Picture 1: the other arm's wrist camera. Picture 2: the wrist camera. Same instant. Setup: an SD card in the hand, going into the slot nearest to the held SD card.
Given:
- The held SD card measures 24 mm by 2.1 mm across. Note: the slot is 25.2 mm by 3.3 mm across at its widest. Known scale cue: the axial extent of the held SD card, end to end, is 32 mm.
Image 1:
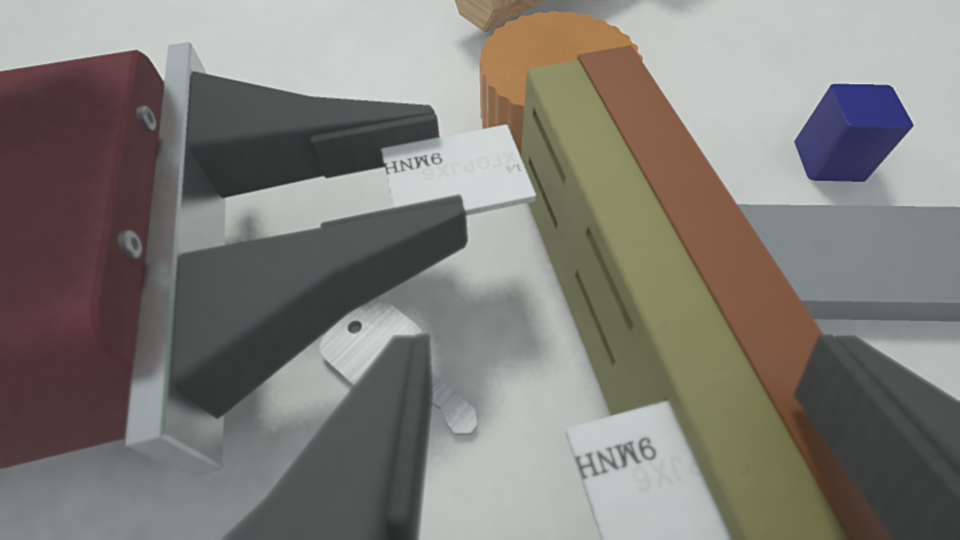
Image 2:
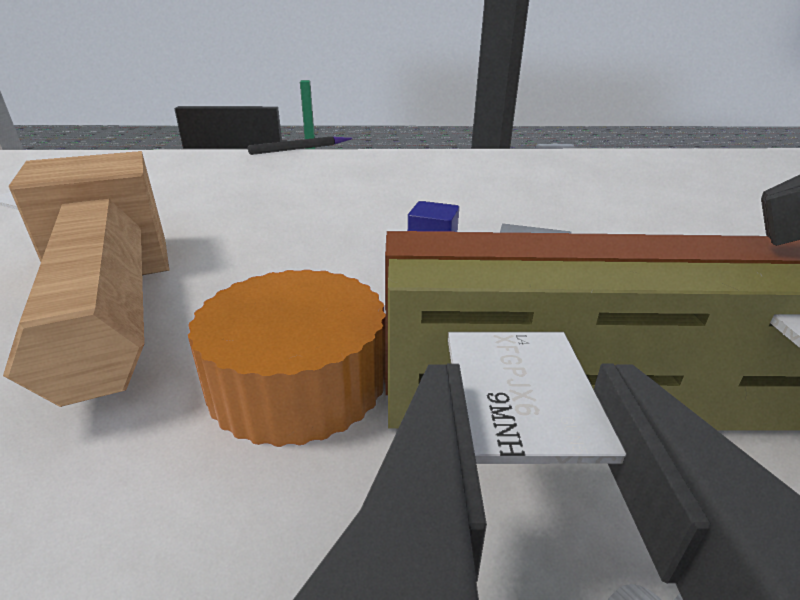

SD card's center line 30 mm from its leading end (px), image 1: x=398, y=185
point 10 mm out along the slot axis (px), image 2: x=484, y=344
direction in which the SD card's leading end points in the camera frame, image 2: [-0.01, -0.52, 0.86]
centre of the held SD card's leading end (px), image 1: x=520, y=161
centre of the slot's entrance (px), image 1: x=548, y=144
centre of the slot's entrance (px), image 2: x=477, y=317
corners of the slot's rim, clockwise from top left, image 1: x=533, y=105, x=565, y=176, x=564, y=186, x=532, y=115
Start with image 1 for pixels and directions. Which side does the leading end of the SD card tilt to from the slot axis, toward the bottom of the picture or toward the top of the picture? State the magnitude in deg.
0 degrees
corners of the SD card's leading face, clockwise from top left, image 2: x=448, y=331, x=563, y=332, x=561, y=340, x=447, y=340
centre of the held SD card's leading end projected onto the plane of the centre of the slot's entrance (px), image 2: x=498, y=313
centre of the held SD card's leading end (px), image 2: x=505, y=336
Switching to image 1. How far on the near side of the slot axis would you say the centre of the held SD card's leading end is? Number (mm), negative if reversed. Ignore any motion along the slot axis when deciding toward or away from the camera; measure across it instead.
3.9
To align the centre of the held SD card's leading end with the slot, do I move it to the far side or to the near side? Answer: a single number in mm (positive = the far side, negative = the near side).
3.9
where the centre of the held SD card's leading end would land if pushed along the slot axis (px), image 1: x=554, y=154
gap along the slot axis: 8.6 mm
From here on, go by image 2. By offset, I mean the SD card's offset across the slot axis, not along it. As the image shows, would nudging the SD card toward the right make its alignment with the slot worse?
Yes
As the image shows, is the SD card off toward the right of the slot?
Yes
